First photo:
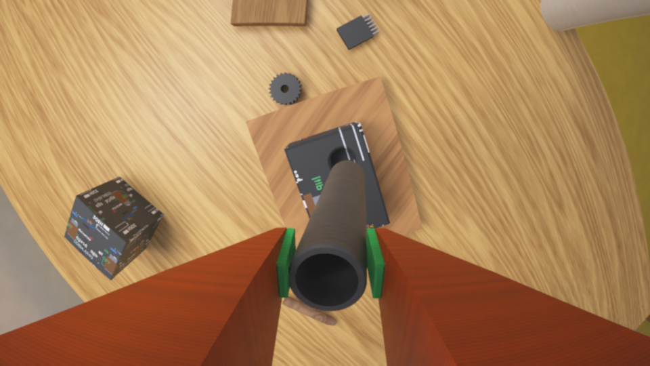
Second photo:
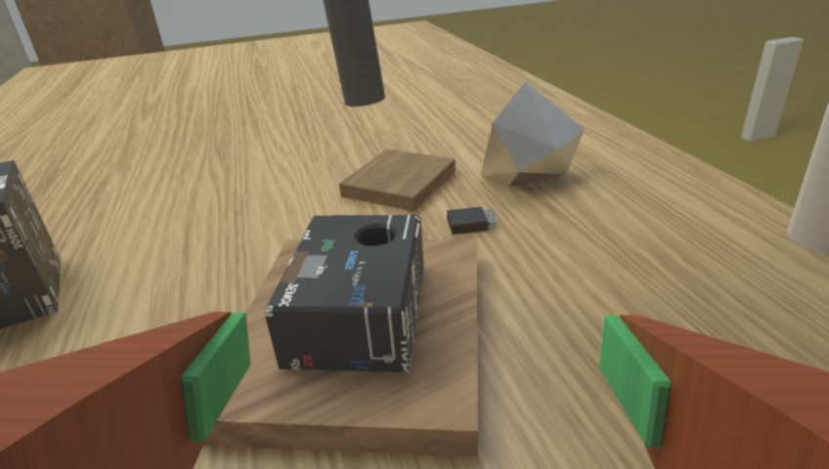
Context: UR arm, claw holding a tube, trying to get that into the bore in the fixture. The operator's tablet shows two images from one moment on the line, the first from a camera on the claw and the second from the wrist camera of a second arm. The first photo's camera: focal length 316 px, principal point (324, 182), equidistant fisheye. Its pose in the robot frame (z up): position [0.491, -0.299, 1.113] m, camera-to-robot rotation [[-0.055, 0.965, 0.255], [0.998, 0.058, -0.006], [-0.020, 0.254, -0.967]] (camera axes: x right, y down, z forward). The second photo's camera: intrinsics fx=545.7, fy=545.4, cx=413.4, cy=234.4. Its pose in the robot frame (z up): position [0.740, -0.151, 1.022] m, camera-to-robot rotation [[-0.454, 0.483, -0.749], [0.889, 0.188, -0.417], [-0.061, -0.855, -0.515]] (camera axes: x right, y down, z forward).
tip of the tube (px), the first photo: (347, 177)
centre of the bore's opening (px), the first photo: (342, 161)
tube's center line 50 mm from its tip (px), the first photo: (341, 208)
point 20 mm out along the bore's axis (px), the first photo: (343, 166)
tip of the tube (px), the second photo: (365, 100)
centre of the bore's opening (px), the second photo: (375, 234)
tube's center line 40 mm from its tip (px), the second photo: (347, 8)
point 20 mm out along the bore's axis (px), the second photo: (372, 200)
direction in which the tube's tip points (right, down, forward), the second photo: [0.15, 0.87, 0.48]
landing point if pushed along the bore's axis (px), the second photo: (379, 230)
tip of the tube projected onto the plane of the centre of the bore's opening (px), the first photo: (342, 155)
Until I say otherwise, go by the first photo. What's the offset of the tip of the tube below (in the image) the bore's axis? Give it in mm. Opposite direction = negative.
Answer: -4.2
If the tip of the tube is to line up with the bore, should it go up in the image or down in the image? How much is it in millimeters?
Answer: down, 4.2 mm
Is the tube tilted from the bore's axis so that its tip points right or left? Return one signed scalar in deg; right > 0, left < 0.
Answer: +5
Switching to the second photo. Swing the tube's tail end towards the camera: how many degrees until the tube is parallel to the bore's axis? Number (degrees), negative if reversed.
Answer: +3
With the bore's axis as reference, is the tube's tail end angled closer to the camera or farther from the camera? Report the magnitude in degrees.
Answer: farther, 3°
